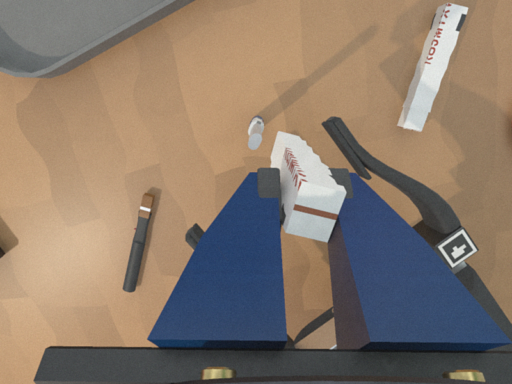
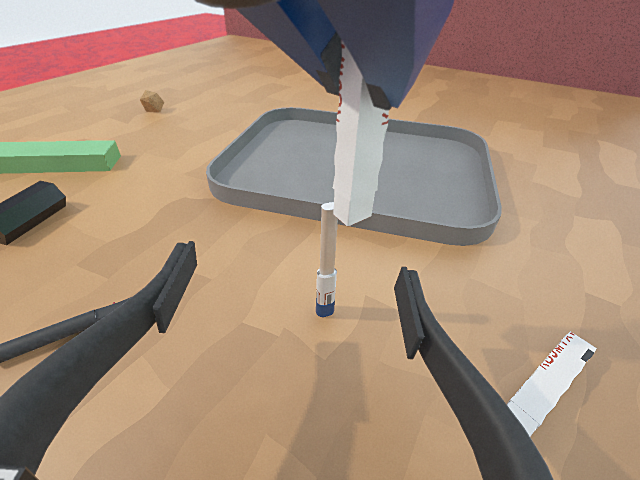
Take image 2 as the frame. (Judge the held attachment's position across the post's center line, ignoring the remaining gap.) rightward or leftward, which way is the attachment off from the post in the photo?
rightward

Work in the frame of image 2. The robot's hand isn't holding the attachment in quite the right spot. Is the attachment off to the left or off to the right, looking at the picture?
It's off to the right.

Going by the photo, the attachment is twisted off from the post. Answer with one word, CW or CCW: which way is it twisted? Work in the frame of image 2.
CCW

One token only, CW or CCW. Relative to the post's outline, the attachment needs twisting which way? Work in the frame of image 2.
CW

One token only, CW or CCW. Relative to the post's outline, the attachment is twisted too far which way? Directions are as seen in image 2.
CCW

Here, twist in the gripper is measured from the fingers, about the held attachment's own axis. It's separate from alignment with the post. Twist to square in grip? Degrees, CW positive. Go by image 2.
-14°

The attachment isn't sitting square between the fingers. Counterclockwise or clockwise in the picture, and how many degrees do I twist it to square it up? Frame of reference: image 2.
Counterclockwise, 14°

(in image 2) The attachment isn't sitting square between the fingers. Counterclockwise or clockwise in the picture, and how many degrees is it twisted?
Clockwise, 14°

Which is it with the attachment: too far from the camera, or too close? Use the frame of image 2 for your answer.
Too close to the camera, 9 mm.

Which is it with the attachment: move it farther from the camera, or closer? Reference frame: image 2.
Move it farther from the camera, 9 mm.
